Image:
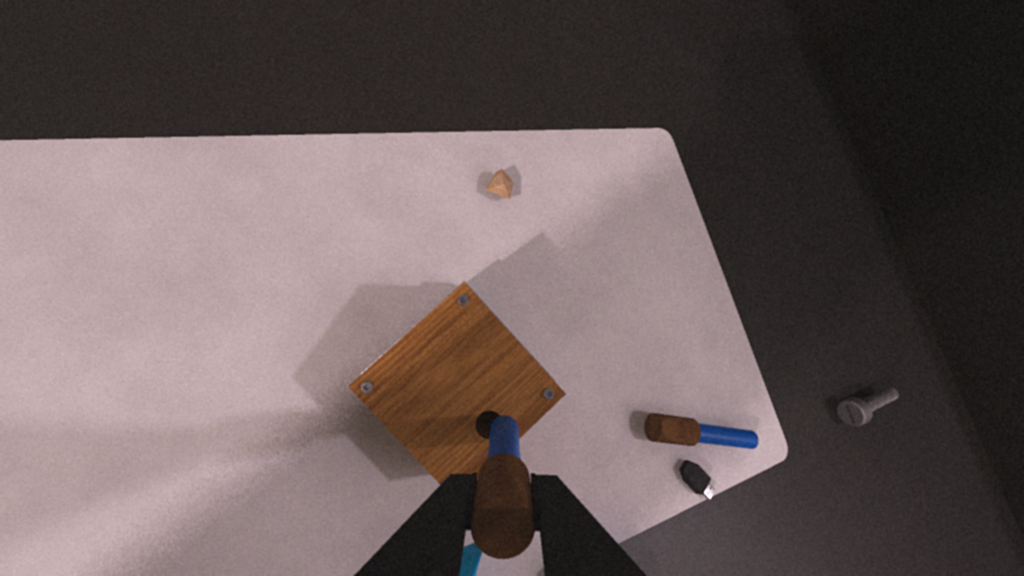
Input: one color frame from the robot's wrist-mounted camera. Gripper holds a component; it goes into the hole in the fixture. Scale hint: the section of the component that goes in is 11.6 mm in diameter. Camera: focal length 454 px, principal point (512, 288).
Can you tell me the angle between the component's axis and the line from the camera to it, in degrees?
18

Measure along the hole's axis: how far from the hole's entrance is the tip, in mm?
Hard to tell from nearly end-on: roughly 0 to 15 mm. A side view would help.

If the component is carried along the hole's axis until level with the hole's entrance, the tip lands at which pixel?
(504, 427)

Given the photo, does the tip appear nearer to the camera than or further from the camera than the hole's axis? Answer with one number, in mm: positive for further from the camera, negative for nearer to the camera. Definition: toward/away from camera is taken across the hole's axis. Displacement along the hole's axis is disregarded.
+2.8

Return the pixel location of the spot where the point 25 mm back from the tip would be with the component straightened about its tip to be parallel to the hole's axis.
(510, 447)

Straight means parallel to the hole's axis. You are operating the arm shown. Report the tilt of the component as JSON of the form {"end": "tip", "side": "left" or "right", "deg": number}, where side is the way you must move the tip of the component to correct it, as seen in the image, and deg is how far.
{"end": "tip", "side": "left", "deg": 6}

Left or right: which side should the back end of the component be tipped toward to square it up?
Right

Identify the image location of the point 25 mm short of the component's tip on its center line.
(504, 451)

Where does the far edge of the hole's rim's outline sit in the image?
(493, 438)

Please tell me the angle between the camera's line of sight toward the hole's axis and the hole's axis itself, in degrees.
15

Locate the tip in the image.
(504, 428)

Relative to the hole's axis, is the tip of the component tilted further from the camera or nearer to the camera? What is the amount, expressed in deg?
2 degrees nearer

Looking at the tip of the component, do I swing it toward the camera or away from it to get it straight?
Away

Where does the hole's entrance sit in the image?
(489, 424)
